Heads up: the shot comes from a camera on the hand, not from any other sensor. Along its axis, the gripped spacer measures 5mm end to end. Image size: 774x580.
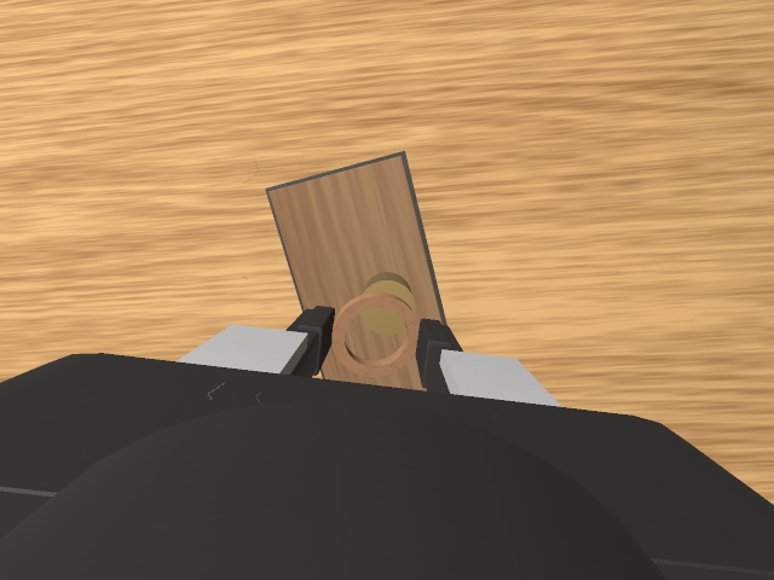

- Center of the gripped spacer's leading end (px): (375, 332)
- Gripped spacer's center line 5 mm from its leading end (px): (377, 337)
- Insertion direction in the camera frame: [0.00, -0.17, 0.99]
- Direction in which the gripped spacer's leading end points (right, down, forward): [-0.17, -0.31, 0.93]
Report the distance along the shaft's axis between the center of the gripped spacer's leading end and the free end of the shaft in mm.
Can't tell exactly when looking along the axis: about 9 to 28 mm. A side view would settle it.
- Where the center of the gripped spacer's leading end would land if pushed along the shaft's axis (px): (376, 325)
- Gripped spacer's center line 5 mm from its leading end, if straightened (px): (374, 335)
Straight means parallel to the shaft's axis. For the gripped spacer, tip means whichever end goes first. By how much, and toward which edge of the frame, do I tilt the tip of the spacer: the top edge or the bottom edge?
8.7° toward the bottom edge
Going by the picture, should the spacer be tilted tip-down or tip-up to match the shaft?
tip-down
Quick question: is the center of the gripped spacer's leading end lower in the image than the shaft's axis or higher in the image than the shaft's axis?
Lower
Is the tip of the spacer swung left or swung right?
It's swung left.
